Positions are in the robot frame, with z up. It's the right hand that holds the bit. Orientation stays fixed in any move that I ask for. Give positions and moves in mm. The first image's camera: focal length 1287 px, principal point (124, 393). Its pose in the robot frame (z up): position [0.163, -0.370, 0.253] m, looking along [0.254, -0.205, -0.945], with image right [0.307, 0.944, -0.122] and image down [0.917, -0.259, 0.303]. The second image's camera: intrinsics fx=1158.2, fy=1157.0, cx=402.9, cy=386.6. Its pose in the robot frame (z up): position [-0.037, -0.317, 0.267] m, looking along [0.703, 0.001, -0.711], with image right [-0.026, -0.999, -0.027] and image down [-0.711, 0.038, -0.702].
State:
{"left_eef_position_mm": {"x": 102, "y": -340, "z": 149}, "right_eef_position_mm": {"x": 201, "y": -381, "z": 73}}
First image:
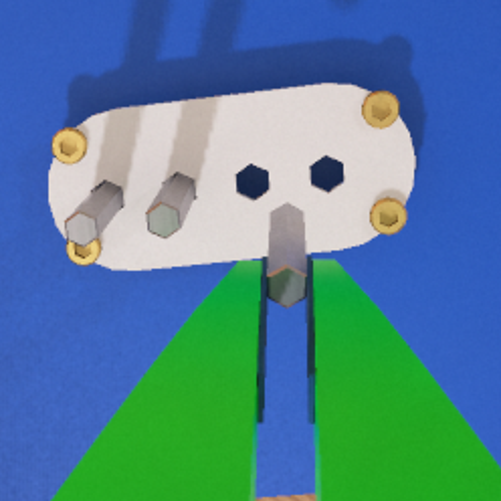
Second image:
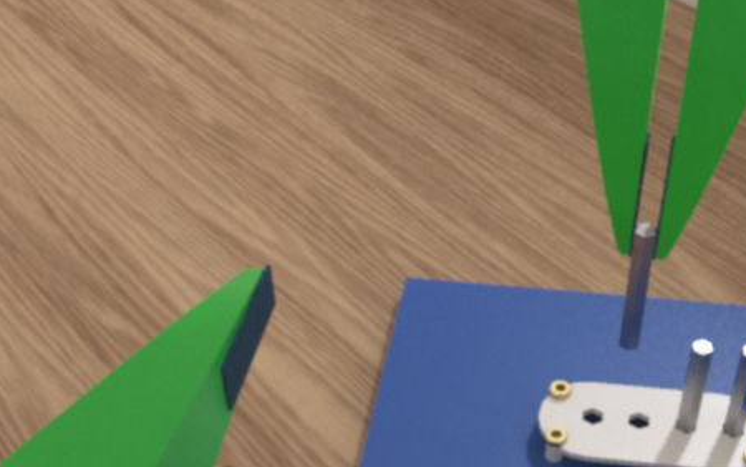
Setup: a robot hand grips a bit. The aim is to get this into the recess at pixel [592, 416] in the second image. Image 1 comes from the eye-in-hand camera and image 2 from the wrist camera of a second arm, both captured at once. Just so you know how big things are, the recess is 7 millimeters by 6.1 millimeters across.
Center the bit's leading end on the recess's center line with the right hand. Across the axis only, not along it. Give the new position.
{"x": 200, "y": -373, "z": 73}
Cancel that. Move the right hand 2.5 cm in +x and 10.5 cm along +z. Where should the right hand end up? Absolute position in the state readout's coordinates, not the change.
{"x": 226, "y": -381, "z": 178}
